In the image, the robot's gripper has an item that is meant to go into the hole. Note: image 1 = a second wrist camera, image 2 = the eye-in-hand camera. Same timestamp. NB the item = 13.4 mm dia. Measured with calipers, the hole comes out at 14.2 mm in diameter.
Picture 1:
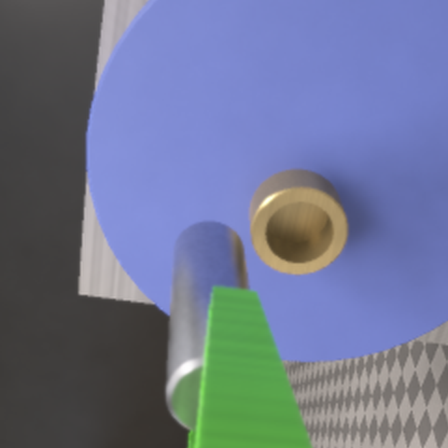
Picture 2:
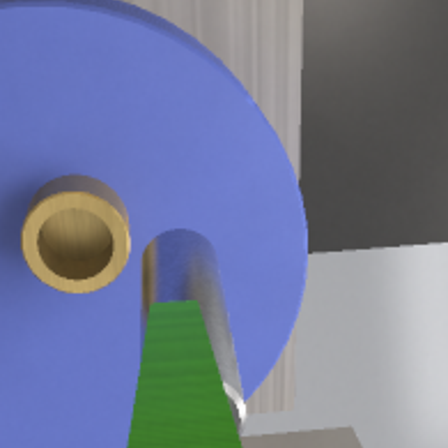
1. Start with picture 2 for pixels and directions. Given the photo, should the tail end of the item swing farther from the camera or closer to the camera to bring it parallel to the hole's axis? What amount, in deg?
Closer, 3 deg

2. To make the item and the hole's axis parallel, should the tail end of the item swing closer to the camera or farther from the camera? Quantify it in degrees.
Closer, 3 deg

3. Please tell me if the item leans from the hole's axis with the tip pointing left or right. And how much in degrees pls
Right, 2 deg

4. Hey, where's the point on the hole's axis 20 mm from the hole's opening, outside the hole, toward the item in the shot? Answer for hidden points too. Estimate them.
(70,290)

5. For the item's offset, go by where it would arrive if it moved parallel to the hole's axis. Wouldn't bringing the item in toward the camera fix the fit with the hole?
No

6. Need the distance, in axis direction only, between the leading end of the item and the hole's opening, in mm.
13.5 mm

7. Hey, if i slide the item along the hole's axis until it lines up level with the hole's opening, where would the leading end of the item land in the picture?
(174,235)

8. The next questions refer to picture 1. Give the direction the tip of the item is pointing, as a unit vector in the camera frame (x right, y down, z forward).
[-0.06, -0.55, 0.83]

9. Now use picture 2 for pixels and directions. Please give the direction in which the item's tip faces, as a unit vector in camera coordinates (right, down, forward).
[-0.06, -0.55, 0.83]

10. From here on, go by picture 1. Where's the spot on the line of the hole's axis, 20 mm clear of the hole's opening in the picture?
(309,281)

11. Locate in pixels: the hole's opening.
(299,233)

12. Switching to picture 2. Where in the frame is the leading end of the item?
(179,263)

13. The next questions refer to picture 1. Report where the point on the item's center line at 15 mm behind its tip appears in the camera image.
(210,290)

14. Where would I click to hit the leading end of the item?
(208,252)

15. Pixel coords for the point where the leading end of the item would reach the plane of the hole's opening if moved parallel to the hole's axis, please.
(210,221)

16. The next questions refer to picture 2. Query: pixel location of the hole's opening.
(75,245)
